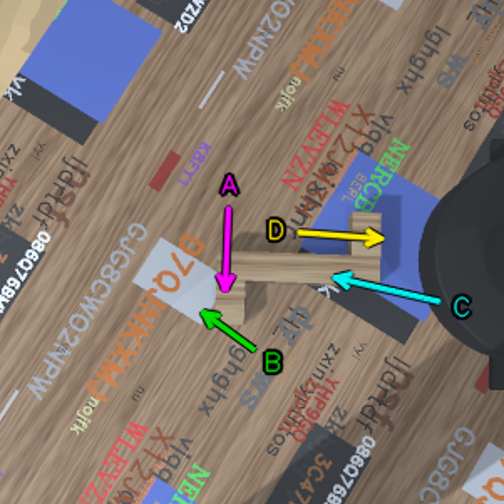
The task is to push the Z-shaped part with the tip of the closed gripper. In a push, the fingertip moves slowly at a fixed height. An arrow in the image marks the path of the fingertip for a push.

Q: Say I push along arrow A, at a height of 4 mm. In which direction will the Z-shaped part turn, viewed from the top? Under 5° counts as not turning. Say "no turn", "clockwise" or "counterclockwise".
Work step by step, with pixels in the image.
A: The push goes from [228, 208] to [225, 289].
In the image, it goes mostly down.
The center of mass is at [297, 269].
The push's line passes left of the center of mass.
Pushing down, left of the center of mass, turns it counterclockwise.
Answer: counterclockwise
